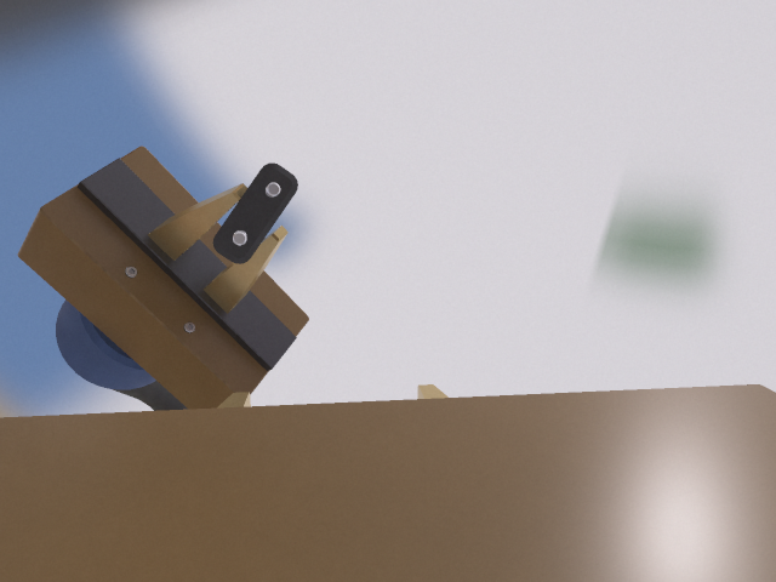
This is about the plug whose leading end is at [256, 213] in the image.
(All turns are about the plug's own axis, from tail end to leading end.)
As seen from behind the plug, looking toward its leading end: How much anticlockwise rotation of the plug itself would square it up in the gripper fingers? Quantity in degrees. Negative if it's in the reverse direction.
13

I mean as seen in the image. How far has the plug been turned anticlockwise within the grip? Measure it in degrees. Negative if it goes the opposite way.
13

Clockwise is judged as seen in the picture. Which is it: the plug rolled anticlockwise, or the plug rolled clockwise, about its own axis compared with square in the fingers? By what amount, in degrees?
Anticlockwise, 13°

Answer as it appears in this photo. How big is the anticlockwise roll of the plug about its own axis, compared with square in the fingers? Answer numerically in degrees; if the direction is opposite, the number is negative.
13
